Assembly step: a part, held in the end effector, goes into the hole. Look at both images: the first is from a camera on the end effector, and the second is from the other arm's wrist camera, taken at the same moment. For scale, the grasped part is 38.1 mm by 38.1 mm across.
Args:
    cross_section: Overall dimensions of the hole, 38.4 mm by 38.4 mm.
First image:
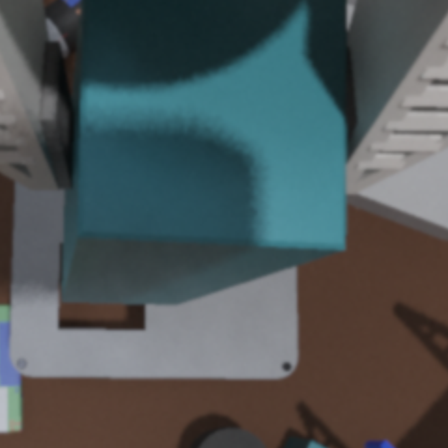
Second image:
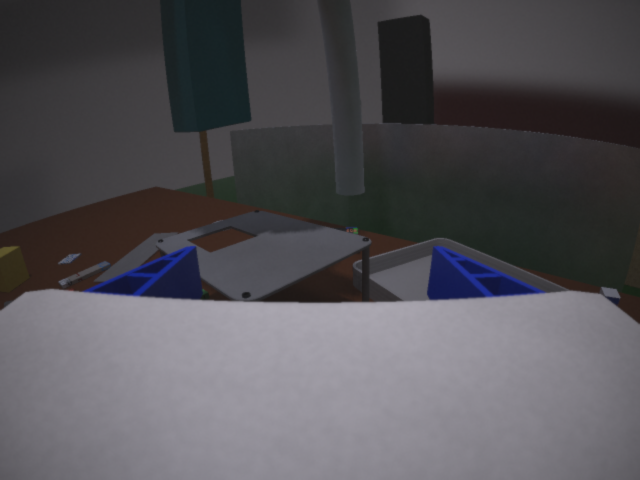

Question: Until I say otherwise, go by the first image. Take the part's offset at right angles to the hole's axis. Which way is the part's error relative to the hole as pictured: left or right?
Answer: Right
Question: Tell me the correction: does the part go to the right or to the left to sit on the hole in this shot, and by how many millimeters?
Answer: To the left, 4.3 millimeters
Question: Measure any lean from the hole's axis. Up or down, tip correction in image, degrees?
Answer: Down 4°
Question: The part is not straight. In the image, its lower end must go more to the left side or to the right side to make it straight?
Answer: right
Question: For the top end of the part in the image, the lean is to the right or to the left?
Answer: right
